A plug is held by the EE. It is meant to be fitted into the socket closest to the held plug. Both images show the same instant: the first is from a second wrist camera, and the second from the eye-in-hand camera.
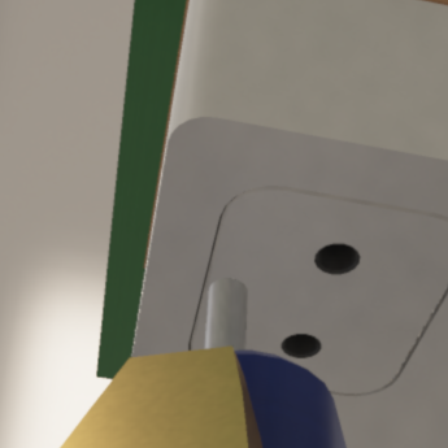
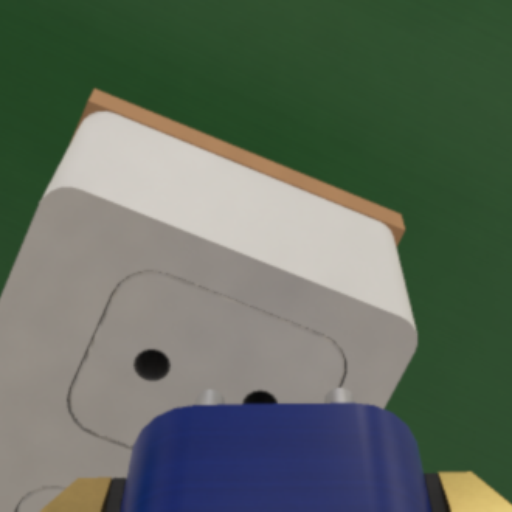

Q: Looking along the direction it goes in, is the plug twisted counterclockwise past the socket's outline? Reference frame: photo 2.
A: Yes.
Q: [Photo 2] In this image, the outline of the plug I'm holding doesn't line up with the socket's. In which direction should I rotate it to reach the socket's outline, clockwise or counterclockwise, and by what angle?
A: Clockwise, 24°.
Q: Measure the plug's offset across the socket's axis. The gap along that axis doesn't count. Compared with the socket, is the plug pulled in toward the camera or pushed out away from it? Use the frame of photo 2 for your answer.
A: Pulled in
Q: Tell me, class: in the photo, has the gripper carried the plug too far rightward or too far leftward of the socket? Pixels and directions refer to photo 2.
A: It has carried it too far rightward.
